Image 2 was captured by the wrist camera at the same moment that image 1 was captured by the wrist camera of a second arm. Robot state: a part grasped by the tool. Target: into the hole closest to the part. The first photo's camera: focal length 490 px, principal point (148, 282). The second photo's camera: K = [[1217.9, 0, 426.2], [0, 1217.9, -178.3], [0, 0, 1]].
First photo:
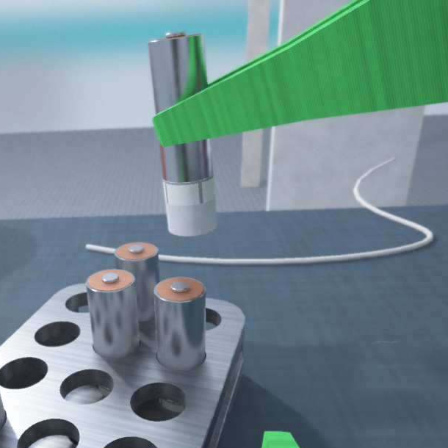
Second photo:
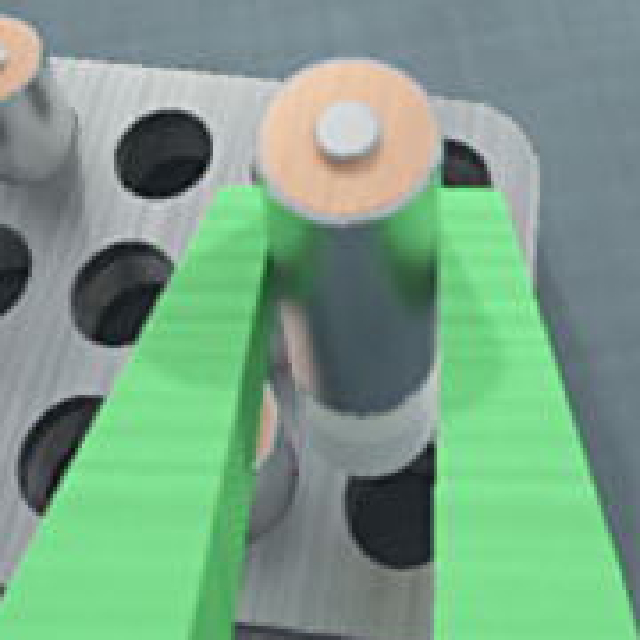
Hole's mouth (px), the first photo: (198, 318)
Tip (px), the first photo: (192, 227)
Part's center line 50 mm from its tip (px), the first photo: (180, 87)
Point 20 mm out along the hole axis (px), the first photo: (198, 276)
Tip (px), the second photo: (369, 403)
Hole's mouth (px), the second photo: (403, 500)
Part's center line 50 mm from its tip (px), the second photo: (353, 213)
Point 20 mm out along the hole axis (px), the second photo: (400, 465)
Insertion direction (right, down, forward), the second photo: [0.01, 0.67, 0.74]
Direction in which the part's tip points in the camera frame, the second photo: [0.00, 0.73, 0.69]
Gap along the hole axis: 43 mm
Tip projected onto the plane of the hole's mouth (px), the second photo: (380, 487)
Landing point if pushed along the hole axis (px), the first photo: (193, 322)
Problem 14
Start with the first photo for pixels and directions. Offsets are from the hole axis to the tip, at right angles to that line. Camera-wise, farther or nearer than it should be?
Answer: Nearer
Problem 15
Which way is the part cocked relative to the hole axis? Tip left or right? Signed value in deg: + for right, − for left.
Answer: +4.5
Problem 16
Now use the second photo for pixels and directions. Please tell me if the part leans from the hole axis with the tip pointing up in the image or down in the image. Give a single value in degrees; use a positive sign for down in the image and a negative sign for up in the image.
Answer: +4.6
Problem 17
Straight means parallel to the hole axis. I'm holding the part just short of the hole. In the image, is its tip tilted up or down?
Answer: Down
